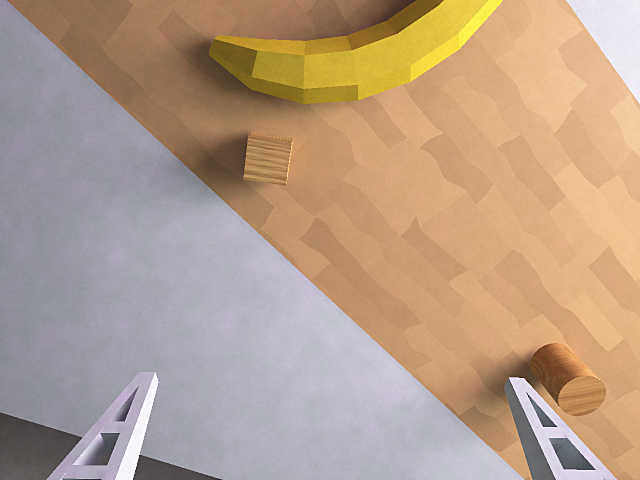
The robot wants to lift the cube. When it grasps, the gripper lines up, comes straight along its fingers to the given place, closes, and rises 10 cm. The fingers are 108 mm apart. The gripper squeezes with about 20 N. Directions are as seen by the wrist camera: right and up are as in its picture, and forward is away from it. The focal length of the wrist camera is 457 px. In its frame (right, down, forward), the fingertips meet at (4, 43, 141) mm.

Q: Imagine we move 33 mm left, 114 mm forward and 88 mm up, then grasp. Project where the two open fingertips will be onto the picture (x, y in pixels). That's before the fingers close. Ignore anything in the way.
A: (170, 156) and (364, 162)

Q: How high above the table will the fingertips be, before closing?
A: 14 mm

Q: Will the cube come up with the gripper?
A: Yes.

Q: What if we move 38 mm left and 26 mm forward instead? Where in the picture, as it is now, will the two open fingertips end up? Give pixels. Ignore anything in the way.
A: (77, 355) and (375, 360)

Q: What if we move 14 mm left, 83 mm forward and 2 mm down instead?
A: (189, 329) and (410, 334)

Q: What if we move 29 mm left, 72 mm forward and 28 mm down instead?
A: (149, 390) and (381, 393)

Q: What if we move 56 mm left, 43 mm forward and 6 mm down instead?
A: (54, 360) and (324, 364)
